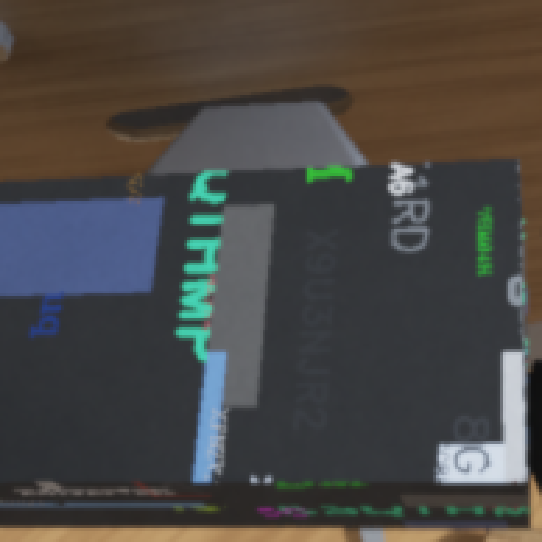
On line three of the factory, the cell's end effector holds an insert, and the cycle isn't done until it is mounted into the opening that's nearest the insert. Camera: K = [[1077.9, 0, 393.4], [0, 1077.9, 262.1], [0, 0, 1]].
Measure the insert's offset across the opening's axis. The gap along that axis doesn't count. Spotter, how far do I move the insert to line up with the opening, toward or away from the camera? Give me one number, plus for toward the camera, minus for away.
-4.1 mm

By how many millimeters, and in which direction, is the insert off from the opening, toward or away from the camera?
4.1 mm toward the camera

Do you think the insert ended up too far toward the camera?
Yes

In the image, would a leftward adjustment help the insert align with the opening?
Yes

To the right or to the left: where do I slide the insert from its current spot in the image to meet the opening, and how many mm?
To the left, 3.8 mm

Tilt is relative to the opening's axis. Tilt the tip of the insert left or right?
Left

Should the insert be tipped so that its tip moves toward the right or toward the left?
Its tip should move toward the left.

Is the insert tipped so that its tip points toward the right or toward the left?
Its tip points toward the right.

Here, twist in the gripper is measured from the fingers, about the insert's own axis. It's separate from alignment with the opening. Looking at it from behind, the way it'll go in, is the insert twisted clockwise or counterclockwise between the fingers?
counterclockwise

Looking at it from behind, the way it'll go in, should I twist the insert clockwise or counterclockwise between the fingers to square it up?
clockwise

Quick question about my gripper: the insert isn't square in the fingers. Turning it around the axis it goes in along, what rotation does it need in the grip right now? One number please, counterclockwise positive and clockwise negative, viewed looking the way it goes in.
-14.2°

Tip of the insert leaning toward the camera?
No

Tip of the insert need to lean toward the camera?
Yes

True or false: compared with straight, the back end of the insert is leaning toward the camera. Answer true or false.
true
